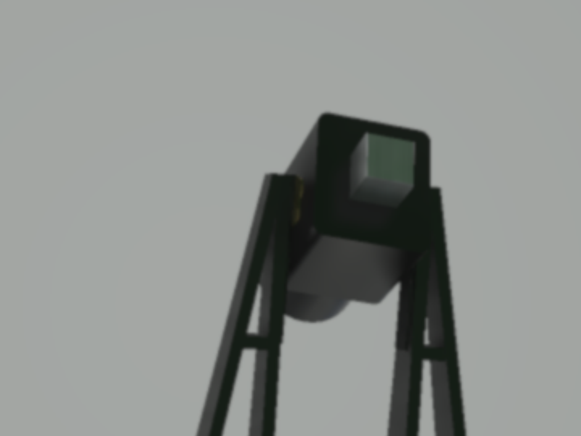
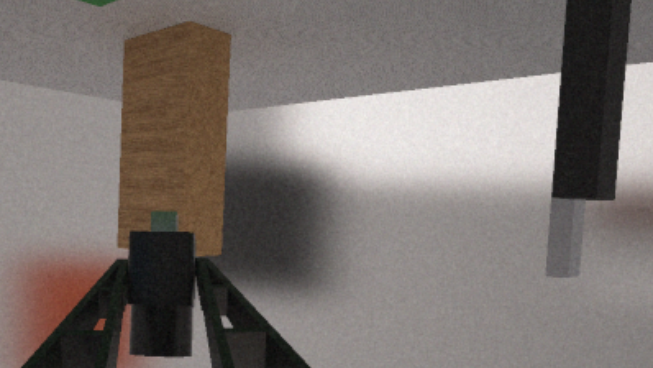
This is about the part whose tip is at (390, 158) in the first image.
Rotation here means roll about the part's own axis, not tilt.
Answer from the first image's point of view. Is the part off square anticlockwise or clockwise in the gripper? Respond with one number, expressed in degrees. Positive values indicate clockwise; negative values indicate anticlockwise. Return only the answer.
5
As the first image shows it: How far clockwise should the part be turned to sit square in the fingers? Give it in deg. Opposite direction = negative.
-5
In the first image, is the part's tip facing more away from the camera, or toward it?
toward
